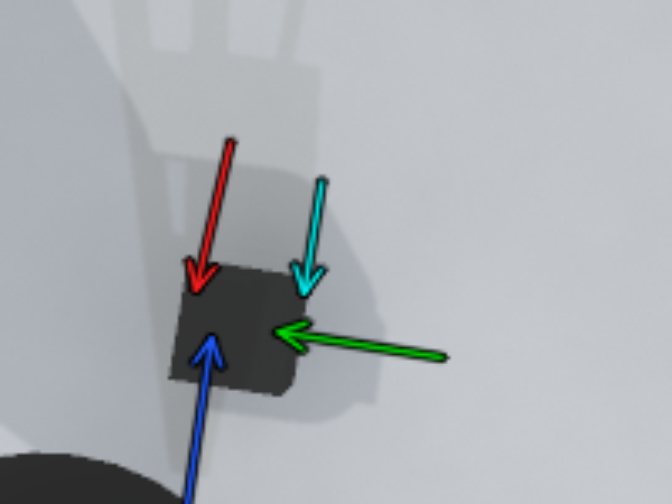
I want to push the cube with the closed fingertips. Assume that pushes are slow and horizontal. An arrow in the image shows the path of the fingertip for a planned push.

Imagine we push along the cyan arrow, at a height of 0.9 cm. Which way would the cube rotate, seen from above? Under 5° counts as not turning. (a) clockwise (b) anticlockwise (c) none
a

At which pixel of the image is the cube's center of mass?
(241, 326)

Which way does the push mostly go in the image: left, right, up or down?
down

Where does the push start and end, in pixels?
From (321, 181) to (304, 293)
